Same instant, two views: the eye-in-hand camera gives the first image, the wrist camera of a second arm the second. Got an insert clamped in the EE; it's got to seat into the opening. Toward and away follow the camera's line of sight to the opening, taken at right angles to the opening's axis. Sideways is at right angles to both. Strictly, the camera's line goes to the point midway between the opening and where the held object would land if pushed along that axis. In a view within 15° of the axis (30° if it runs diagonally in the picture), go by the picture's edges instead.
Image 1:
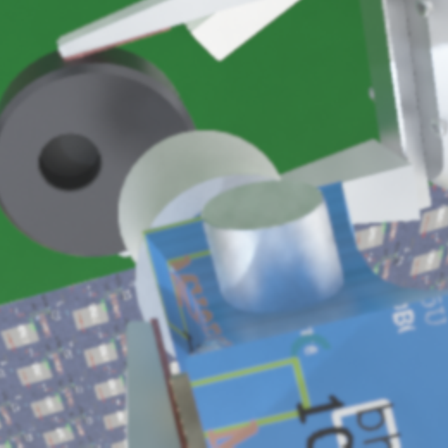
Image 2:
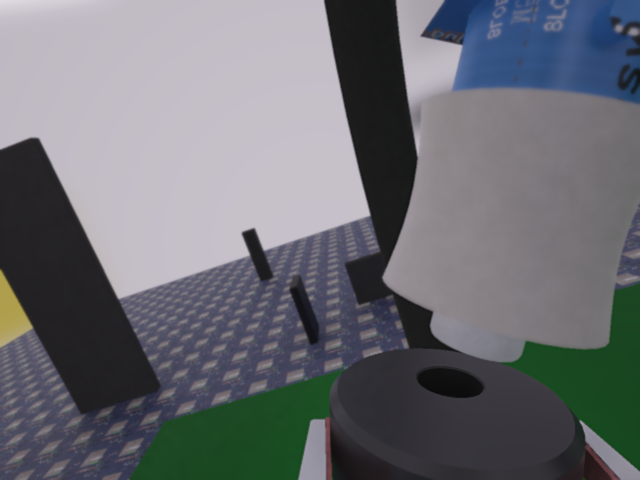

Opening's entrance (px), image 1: [69, 163]
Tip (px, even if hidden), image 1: [195, 200]
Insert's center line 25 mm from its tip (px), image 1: [223, 246]
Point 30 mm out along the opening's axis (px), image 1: [75, 229]
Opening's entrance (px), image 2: [449, 380]
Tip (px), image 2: [473, 341]
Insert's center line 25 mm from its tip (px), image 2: [510, 202]
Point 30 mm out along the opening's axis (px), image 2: [454, 263]
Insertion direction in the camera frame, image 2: [0.00, 0.99, 0.12]
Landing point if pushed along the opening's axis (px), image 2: [467, 451]
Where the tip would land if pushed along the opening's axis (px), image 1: [176, 157]
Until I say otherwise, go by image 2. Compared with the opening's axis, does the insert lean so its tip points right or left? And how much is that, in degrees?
11° left
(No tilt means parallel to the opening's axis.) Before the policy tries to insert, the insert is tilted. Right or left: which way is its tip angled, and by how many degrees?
Left, 11 degrees
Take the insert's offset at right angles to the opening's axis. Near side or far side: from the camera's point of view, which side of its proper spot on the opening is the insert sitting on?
Near side
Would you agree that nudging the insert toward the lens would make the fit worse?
Yes
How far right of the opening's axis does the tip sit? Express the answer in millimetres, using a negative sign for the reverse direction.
4
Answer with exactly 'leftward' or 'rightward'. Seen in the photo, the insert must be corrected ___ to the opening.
leftward
